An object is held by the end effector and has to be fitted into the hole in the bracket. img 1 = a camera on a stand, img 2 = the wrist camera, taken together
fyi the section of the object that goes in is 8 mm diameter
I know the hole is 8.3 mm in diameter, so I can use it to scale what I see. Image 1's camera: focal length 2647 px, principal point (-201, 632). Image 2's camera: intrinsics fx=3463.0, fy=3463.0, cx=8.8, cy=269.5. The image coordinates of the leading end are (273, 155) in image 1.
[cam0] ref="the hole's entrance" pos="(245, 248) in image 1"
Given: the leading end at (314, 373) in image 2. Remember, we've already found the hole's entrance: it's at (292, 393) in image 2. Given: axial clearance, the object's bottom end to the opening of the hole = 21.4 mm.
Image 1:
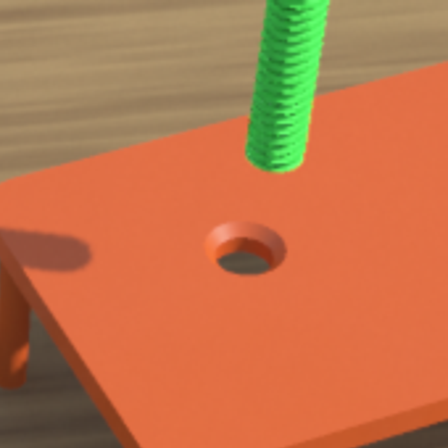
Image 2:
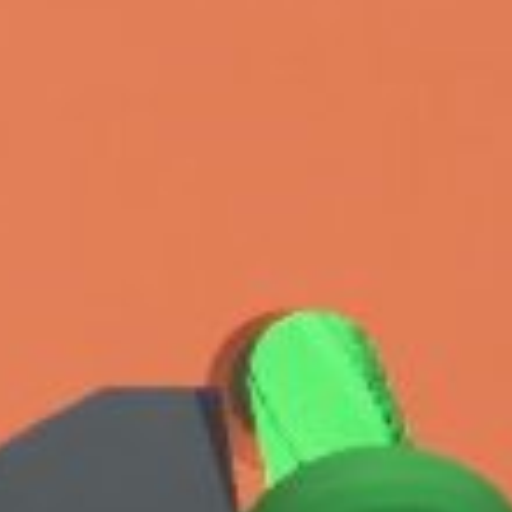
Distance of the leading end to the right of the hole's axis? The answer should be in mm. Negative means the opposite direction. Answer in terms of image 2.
0.1
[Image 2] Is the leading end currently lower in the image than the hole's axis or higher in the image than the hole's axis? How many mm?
6.0 mm higher
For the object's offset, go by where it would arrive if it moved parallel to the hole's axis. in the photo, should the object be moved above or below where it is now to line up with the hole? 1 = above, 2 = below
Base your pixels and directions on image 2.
2
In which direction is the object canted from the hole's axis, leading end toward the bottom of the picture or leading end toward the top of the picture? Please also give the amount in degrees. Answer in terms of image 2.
0.1 degrees up
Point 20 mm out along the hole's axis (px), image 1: (262, 135)
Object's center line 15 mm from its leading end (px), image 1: (287, 63)
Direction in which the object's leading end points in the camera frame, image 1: [0.02, 0.65, 0.76]
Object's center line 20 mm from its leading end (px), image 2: (337, 453)
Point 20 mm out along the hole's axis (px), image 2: (310, 466)
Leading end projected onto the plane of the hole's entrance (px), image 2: (294, 304)
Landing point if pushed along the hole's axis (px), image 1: (255, 276)
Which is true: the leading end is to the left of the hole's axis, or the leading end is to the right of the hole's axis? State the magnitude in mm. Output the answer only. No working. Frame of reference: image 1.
1.9 mm right
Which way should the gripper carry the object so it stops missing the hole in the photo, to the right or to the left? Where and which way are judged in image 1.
It should carry it to the left.
